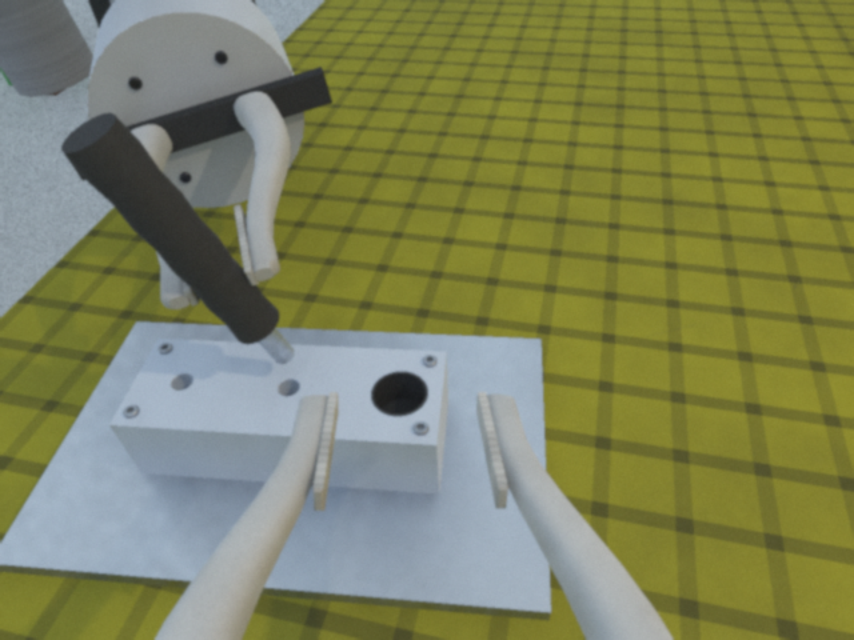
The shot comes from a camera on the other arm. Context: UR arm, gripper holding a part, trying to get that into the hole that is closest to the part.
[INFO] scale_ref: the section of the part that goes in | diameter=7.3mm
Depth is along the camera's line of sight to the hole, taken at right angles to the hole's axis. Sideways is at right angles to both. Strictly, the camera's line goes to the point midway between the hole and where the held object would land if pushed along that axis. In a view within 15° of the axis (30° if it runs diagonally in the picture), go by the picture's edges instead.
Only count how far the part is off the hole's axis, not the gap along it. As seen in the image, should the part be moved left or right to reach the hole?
Left
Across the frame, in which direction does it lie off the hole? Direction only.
right
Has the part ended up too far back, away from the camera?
Yes
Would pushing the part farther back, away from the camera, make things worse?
Yes
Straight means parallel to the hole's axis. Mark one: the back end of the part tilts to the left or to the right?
left
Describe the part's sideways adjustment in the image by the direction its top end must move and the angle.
Right, 18°
